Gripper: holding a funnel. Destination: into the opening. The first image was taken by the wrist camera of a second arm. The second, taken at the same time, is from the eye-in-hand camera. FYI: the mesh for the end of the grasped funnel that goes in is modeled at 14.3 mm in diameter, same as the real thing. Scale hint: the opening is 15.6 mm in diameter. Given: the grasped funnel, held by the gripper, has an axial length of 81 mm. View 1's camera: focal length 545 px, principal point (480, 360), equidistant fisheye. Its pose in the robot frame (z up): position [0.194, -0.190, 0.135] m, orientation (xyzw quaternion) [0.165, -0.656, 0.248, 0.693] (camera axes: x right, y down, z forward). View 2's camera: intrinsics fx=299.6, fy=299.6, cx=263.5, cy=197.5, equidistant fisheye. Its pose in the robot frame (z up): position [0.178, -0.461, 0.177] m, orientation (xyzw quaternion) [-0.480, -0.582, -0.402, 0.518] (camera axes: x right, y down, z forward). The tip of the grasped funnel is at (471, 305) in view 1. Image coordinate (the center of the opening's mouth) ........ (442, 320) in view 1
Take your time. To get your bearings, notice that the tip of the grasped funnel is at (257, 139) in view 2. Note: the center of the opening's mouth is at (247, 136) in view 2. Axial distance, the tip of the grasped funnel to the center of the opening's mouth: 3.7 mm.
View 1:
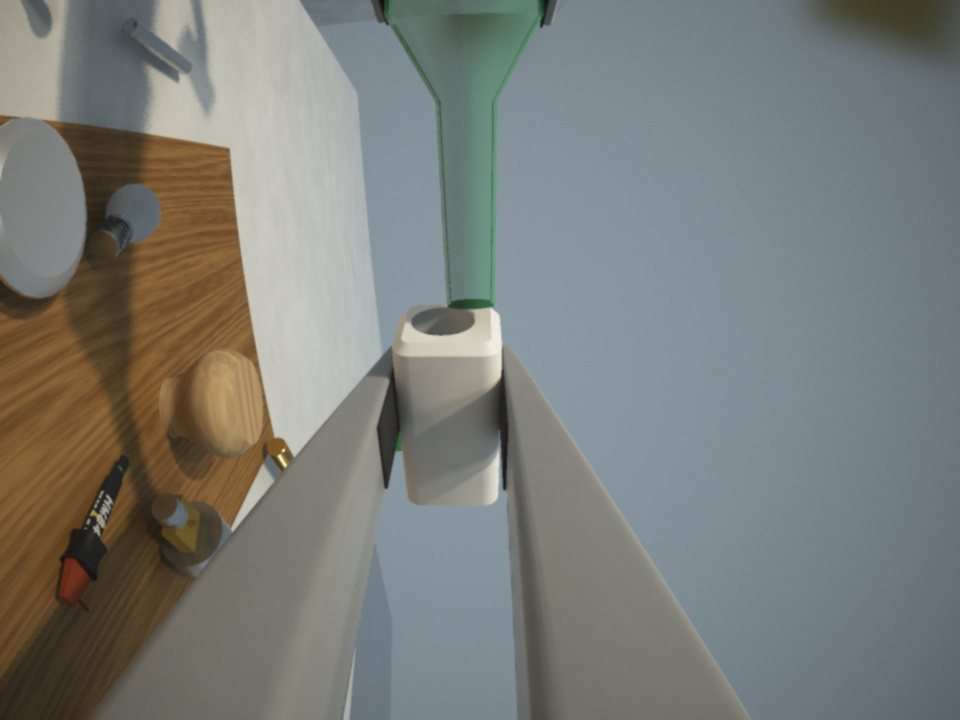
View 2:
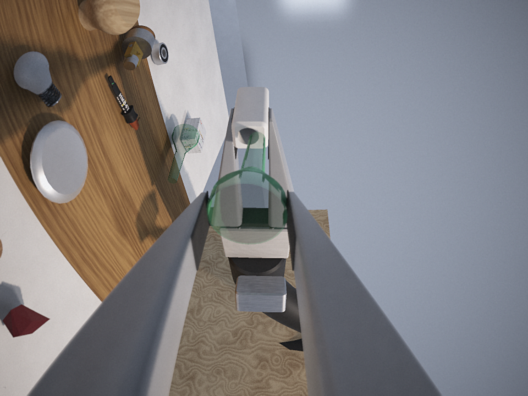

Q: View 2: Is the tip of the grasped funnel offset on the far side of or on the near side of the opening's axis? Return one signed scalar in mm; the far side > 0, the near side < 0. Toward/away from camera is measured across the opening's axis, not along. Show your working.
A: View 2: tip at (257, 139), opening at (247, 136)
View 1: tip at (471, 305), opening at (442, 320)
Let g be the gap along the axis, d the offset away from view 2's camera, and s the offset to the right in view 2
s ≈ 6.7 mm
In view 2 it looks 1.2 mm out along the axis: 0.65 g + 0.76 d - 0.02 s = 1.2
In view 1 it looks 3.5 mm out along the axis: 0.9 g - 0.43 d - 0.07 s = 3.5
Solving: g = 3.7 mm, d = -1.4 mm
So: -1.4
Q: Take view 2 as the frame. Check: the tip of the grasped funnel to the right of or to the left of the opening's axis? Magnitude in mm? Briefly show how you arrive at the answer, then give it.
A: Tip at (257, 139), opening at (247, 136)
Gap along the axis ≈ 3.7 mm
Pushed straight in, it lands at (257, 135)
Its miss has a component of 9.6 px right
Scale that way ≈ 1.43 px/mm
Offset = 9.6 / 1.43 = 6.7 mm
So: Right, 6.7 mm
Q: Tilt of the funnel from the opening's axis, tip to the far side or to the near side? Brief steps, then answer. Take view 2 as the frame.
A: Tip at (257, 139)
50 mm back along its center line: (251, 178)
If it were straight, that would be at (254, 195)
The difference has a component of 14.6 px to the near side
At about 1.15 px/mm, that's 14.6 / 1.15 = 12.7 mm
Its tail end leans asin(12.7 / 50) = 15° that way, so its tip points to the far side
So: Far side
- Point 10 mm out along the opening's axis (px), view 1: (441, 282)
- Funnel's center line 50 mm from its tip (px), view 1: (466, 96)
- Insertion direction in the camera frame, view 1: [0.00, 0.86, 0.50]
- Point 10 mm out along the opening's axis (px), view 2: (247, 146)
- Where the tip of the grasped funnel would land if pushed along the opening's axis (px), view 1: (471, 319)
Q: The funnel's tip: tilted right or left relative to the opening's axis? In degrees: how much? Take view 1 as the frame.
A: Right, 1 degree
